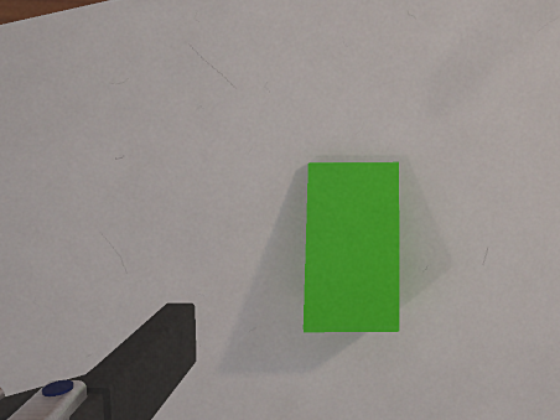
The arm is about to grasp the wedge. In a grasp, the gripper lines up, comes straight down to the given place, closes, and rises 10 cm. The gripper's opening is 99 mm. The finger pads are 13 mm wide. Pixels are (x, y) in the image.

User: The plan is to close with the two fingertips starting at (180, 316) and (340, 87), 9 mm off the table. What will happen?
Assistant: The fingers miss it, and close on air.
